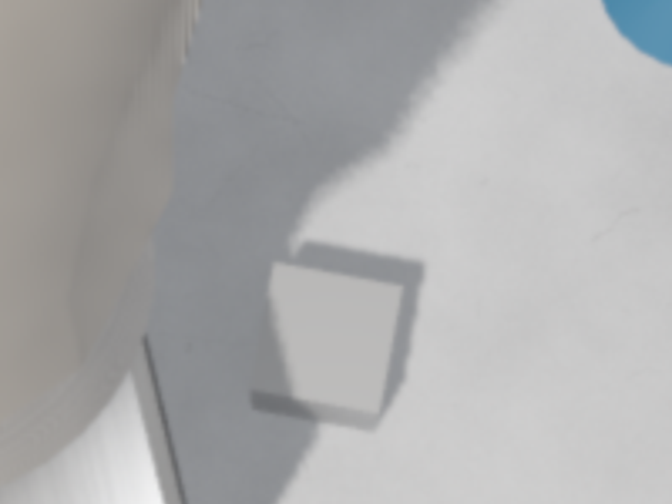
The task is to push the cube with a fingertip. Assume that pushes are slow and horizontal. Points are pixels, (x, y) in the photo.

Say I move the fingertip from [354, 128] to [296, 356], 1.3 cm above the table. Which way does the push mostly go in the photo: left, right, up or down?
down

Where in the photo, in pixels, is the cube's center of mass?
[325, 349]

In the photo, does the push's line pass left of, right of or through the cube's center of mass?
Left of it

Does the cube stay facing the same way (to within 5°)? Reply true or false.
false
